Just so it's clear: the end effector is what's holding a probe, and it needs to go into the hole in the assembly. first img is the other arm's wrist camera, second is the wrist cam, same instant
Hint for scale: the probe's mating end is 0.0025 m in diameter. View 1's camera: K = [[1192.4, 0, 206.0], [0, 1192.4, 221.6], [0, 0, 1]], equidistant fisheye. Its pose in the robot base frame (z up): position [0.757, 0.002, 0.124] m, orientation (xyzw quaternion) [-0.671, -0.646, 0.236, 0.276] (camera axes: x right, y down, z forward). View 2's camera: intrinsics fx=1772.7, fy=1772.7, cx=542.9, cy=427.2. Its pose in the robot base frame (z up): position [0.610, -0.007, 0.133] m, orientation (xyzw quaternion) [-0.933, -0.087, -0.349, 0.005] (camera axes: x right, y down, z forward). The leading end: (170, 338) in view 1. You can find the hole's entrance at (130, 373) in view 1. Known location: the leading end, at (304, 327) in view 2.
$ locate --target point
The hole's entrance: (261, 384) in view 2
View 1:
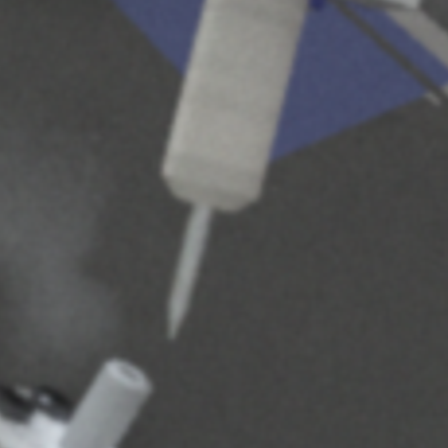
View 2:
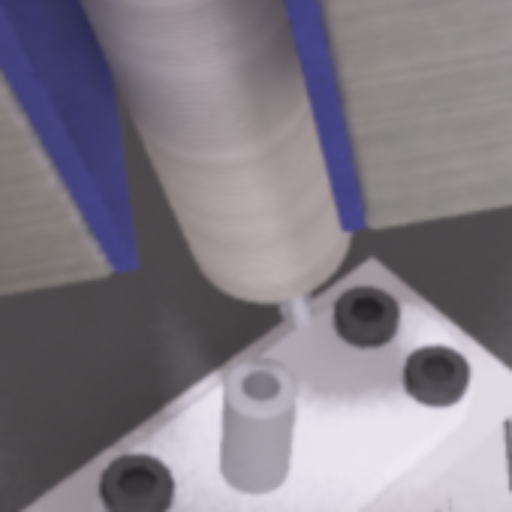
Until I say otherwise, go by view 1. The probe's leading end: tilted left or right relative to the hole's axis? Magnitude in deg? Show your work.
Leading end at (170, 338)
30 mm back along its center line: (240, 64)
If it were straight, that would be at (321, 97)
The difference has a component of 86.5 px left
At about 9.6 px/mm, that's 86.5 / 9.6 = 9.0 mm
Its back end leans asin(9.0 / 30) = 17° that way, so its leading end points right
Final answer: Right, 17°
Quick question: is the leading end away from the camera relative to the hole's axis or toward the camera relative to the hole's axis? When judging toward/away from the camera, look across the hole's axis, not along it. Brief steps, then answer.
View 1: leading end at (170, 338), hole at (130, 373)
View 2: leading end at (304, 327), hole at (261, 384)
Let g be the gap along the axis, d the offset away from view 1's camera, and s the offset to the right in view 1
s ≈ 1.7 mm
In view 1 it looks 5.4 mm out along the axis: 0.96 g + 0.29 d = 5.4
In view 2 it looks 2.8 mm across the axis (right is positive): -0.96 d + 0.3 s = 2.8
Solving: g = 6.3 mm, d = -2.4 mm
Final answer: Toward
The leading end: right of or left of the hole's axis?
Right
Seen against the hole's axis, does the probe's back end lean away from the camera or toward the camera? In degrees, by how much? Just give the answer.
Away, 5°
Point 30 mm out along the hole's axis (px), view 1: (275, 140)
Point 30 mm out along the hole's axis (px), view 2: (282, 105)
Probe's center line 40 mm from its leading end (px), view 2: (206, 35)
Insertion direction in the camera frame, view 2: [-0.17, 0.56, 0.81]
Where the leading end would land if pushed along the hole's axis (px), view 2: (298, 377)
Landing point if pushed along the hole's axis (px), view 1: (140, 387)
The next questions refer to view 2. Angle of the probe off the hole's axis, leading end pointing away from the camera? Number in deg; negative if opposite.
16
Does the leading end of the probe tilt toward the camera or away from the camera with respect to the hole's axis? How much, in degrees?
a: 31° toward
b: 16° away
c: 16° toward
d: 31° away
b
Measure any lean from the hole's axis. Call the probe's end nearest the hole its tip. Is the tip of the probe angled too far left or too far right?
Too far right
